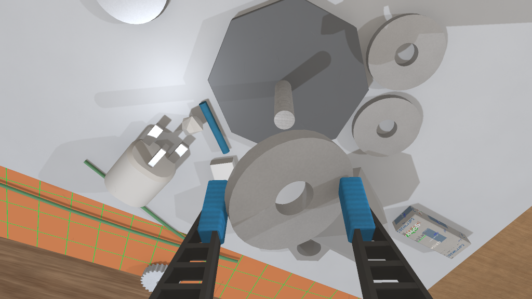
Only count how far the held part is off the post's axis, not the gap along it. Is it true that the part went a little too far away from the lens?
Yes
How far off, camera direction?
1 mm too far from the camera.
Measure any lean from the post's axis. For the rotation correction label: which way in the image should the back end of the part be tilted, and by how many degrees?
Left, 22°
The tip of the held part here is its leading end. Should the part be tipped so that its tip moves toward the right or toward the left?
Its tip should move toward the right.
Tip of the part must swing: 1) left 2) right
2
